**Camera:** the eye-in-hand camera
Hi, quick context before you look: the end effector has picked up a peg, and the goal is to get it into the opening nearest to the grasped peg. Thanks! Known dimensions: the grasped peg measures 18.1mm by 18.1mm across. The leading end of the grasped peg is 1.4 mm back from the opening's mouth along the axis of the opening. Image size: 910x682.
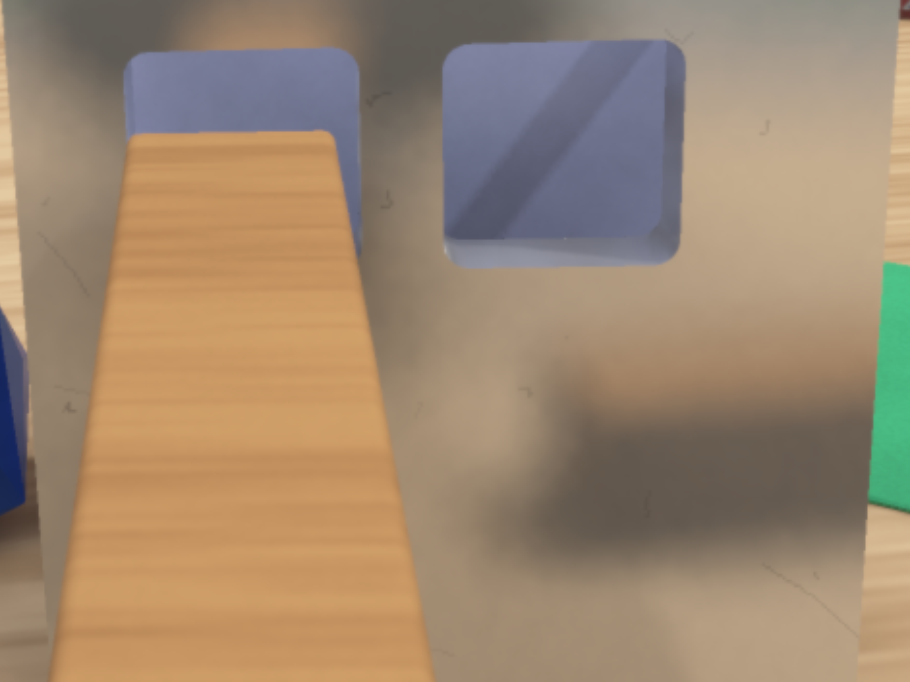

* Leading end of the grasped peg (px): (232, 226)
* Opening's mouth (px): (243, 162)
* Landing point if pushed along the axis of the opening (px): (232, 221)
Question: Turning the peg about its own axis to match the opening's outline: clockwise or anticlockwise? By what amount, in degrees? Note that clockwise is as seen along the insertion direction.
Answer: Anticlockwise, 1.2°
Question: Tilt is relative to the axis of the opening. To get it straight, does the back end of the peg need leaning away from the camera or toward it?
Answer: Toward the camera
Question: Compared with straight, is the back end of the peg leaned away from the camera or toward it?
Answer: Away from the camera
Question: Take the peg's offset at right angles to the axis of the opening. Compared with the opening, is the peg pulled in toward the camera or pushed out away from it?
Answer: Pushed out
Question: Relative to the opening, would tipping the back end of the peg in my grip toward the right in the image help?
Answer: No
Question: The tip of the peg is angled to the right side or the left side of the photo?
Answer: It is angled to the left side.
